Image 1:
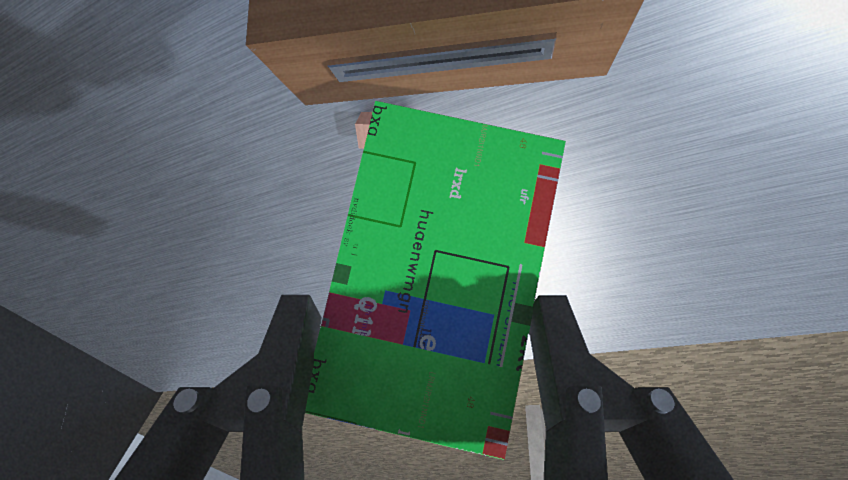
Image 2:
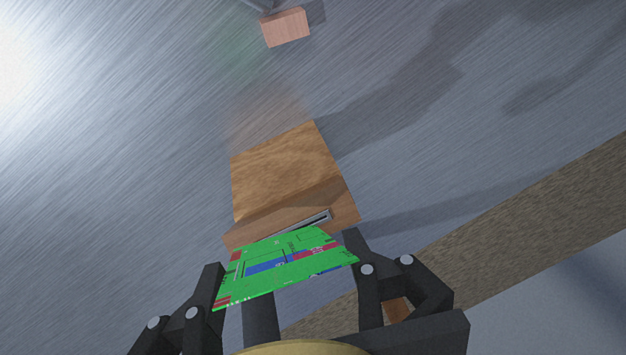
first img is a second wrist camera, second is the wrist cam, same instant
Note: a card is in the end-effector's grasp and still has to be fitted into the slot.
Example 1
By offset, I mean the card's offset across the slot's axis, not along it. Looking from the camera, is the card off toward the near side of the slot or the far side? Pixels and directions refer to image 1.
Far side

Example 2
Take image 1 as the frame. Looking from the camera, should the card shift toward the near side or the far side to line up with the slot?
Near side

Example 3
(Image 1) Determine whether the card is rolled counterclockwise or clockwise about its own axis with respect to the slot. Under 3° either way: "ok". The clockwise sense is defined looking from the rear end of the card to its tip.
Clockwise

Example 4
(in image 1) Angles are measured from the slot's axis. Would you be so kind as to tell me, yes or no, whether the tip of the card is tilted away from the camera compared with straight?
No

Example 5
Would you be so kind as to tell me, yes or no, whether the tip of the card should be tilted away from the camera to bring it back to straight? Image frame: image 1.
Yes
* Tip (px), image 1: (469, 120)
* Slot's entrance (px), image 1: (437, 63)
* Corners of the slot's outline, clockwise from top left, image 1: (344, 72), (539, 49), (538, 54), (346, 75)
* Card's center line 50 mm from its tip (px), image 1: (431, 297)
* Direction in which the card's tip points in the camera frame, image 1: [0.22, -0.97, 0.09]
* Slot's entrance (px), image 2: (291, 232)
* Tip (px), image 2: (275, 236)
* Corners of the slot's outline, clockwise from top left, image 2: (257, 246), (325, 215), (326, 217), (258, 248)
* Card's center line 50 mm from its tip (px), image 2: (281, 257)
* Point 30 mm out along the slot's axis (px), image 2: (288, 246)
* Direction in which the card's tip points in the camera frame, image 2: [-0.19, 0.02, 0.98]
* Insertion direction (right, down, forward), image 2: [0.00, -0.10, 1.00]
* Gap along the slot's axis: 14.9 mm
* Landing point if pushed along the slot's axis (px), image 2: (278, 230)
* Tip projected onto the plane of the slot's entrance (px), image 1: (469, 71)

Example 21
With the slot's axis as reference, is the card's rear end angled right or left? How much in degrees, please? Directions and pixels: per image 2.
Right, 8°

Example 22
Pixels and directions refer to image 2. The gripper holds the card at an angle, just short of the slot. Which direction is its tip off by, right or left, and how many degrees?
Left, 8 degrees
